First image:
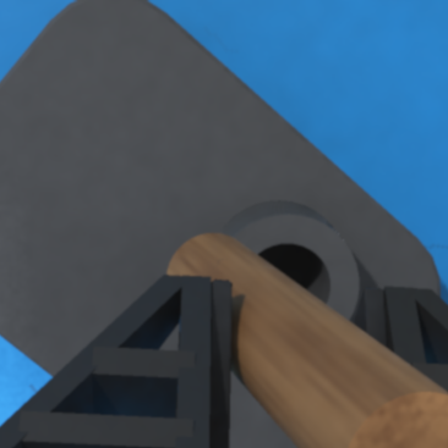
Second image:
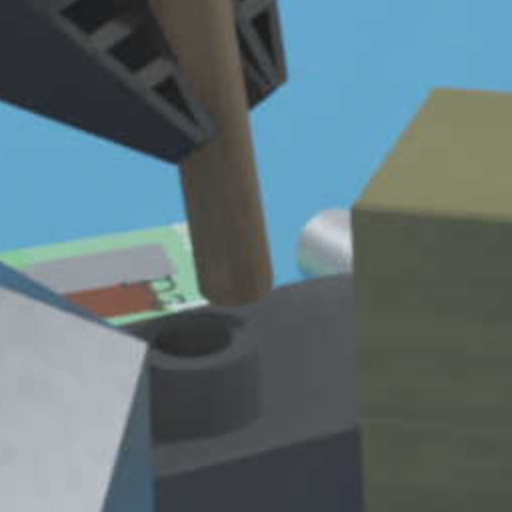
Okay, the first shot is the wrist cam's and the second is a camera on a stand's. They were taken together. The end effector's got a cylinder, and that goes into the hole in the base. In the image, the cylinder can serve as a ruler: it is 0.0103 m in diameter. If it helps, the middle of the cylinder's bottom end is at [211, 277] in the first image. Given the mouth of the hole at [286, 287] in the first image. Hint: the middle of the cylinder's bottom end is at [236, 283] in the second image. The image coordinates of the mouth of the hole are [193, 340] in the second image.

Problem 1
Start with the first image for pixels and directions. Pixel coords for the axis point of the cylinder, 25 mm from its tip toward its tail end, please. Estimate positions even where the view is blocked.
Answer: [274, 335]
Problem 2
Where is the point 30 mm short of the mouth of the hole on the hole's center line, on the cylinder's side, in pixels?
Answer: [322, 361]
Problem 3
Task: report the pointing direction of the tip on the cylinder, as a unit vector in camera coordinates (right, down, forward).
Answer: [-0.24, -0.26, 0.94]
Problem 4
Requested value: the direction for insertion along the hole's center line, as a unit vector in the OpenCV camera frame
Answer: [-0.05, -0.26, 0.96]
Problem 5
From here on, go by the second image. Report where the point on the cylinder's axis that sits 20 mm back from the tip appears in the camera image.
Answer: [215, 159]
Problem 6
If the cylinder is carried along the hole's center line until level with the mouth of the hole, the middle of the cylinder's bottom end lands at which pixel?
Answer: [238, 314]
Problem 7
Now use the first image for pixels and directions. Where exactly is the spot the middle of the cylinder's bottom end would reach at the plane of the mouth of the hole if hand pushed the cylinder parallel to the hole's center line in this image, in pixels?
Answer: [209, 269]
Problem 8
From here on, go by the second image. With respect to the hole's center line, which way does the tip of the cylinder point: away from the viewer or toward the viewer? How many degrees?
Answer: 10° away
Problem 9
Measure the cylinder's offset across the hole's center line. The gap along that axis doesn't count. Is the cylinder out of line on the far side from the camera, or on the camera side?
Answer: On the far side from the camera, 7.0 mm.
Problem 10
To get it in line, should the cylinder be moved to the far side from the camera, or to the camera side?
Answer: To the camera side, 7.0 mm.
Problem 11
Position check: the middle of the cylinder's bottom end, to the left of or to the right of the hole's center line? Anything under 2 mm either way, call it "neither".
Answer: right
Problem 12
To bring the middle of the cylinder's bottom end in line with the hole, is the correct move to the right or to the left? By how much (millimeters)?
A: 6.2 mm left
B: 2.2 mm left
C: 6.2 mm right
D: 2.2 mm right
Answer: A
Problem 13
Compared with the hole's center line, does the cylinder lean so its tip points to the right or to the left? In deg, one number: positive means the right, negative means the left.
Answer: 5
